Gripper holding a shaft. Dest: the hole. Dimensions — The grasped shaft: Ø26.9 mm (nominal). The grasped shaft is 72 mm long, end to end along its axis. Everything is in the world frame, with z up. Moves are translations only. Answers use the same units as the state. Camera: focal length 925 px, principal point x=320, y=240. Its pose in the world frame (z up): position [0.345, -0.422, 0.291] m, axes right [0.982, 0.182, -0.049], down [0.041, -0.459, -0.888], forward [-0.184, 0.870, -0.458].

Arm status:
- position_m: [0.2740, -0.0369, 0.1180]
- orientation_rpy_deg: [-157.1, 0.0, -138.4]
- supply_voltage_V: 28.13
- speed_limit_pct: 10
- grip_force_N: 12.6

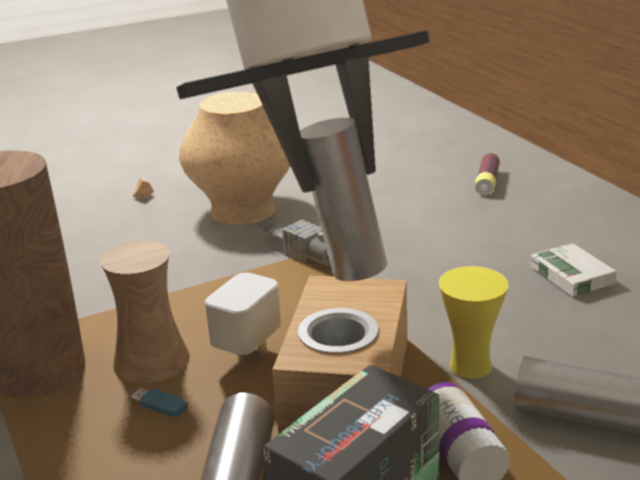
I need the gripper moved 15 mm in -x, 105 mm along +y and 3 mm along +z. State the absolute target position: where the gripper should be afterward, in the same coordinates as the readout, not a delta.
[0.2590, 0.0681, 0.1210]
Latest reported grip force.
12.6 N
